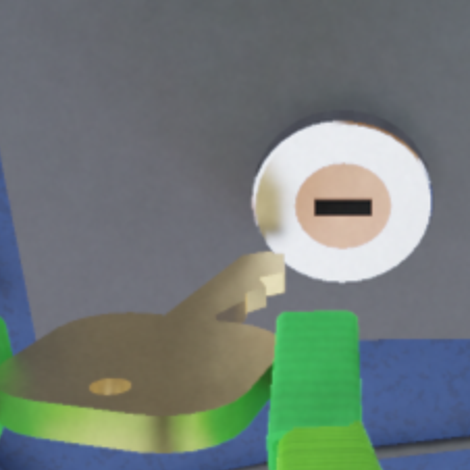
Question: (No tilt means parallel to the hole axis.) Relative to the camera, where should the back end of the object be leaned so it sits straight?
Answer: Away from the camera
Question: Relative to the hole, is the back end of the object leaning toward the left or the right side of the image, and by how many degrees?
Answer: Toward the left side, 16 degrees
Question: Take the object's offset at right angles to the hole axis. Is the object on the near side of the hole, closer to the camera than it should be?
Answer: No
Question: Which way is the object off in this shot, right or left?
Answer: It's off to the left.
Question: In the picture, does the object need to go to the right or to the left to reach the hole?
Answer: It needs to go to the right.
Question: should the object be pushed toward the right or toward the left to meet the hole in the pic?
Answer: toward the right
